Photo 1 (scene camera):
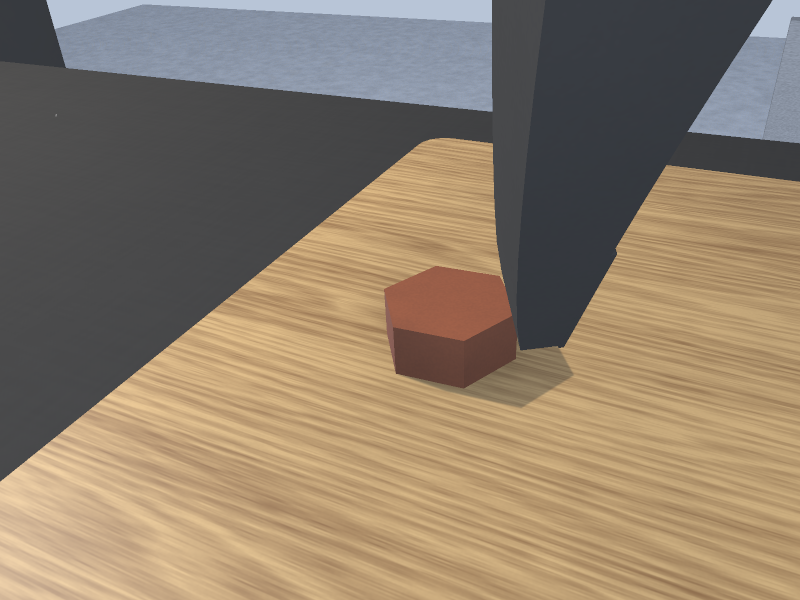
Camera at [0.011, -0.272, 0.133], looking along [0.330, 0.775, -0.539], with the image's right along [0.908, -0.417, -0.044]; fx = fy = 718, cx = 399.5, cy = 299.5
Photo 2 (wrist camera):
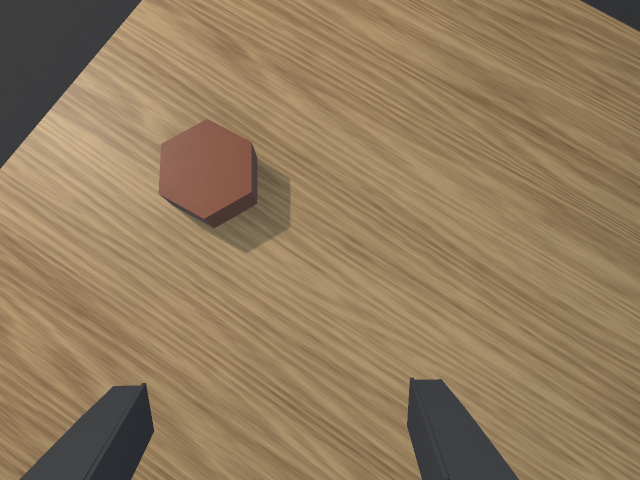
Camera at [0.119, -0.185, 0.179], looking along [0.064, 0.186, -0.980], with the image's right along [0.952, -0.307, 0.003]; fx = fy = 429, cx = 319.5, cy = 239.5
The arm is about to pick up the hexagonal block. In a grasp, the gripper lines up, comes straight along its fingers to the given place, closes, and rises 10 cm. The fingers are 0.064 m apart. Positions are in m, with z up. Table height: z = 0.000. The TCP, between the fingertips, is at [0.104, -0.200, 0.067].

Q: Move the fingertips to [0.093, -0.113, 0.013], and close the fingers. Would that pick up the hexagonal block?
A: Yes.

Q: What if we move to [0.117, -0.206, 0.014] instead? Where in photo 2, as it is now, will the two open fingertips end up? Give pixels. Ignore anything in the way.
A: [244, 384] and [418, 381]

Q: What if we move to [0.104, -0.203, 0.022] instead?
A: [202, 391] and [385, 387]

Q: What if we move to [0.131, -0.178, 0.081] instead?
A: [220, 284] and [501, 278]
